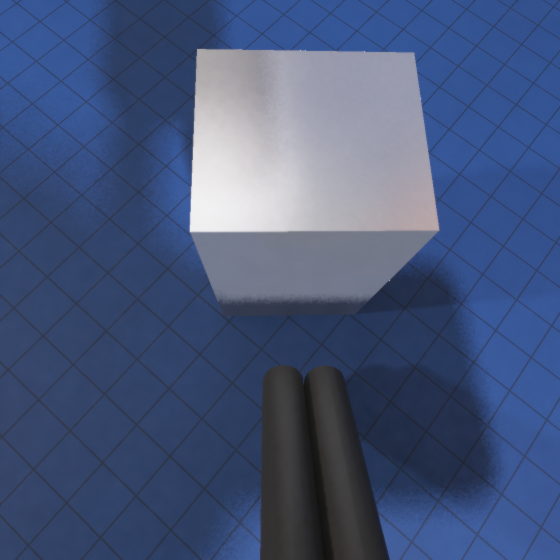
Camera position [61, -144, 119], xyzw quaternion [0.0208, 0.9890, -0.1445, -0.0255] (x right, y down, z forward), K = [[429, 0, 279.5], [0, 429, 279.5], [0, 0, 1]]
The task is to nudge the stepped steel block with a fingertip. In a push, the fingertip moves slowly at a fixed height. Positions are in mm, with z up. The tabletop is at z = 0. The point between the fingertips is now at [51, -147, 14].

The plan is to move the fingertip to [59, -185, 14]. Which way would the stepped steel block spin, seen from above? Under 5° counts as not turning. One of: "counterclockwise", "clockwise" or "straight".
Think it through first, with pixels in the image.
The push goes from [302, 390] to [262, 243].
In the image, it goes mostly up.
The center of mass is at [293, 189]. Projected to the push's height, it's at [290, 208].
The push's line passes left of the center of mass.
Pushing up, left of the center of mass, turns it clockwise.
Answer: clockwise

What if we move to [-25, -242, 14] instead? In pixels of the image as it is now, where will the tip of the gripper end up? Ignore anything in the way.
[527, 63]
